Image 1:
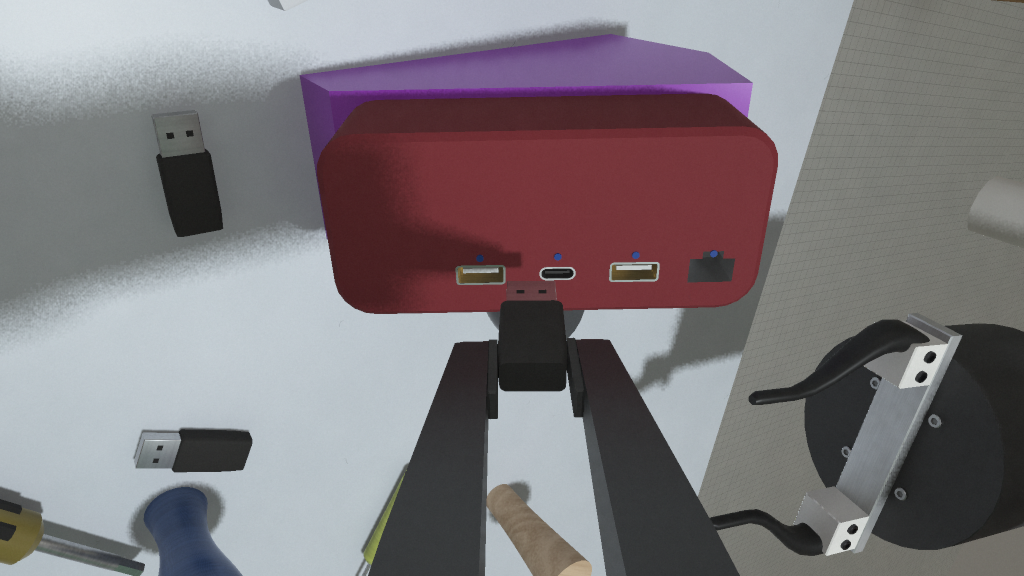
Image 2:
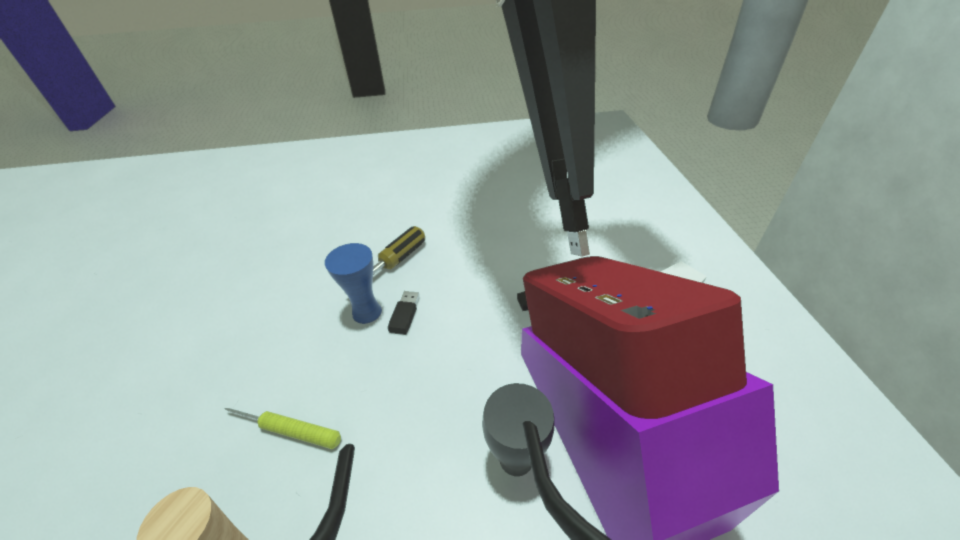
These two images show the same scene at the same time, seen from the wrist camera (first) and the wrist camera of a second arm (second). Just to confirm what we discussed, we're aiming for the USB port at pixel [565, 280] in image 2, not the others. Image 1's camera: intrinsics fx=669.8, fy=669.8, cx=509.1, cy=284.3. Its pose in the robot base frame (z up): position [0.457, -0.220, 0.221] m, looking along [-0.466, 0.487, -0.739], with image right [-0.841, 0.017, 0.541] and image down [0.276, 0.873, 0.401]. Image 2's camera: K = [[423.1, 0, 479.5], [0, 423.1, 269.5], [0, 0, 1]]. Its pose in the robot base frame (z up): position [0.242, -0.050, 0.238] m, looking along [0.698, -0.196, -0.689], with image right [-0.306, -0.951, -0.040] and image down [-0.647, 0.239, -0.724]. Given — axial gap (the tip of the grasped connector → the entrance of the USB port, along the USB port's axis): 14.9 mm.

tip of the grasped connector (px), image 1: [531, 288]
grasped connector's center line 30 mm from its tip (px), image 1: [532, 358]
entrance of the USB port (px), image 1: [480, 275]
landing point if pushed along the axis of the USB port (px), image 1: [529, 261]
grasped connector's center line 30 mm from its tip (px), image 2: [569, 192]
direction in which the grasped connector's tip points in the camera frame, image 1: [0.02, -0.49, 0.87]
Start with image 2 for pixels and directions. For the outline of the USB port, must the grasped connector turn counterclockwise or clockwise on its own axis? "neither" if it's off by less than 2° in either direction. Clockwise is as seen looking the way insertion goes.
neither
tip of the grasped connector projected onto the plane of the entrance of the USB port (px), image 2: [584, 283]
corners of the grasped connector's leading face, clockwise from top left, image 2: [570, 254], [578, 252], [590, 254], [581, 256]
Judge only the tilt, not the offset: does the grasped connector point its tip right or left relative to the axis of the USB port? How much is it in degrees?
right, 1°
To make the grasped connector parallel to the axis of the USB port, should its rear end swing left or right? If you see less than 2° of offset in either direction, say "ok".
ok
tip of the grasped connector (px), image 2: [580, 254]
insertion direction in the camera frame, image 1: [-0.01, -0.49, 0.87]
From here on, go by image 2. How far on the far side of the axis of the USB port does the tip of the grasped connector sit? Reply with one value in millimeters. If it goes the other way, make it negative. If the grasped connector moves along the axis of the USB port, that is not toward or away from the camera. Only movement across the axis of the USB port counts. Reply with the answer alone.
-10.4
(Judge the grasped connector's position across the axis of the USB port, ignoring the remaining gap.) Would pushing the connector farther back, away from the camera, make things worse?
No
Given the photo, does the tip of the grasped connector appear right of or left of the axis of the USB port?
right
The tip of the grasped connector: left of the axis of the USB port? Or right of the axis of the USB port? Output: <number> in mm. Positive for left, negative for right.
-9.0
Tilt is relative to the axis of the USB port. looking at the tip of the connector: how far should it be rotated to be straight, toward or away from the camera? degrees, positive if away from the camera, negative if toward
+2°
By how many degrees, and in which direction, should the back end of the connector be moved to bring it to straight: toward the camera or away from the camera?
2°, toward the camera
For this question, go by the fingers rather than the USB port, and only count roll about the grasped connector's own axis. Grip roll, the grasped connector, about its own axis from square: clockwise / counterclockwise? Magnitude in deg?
0°
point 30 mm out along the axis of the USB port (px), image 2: [556, 224]
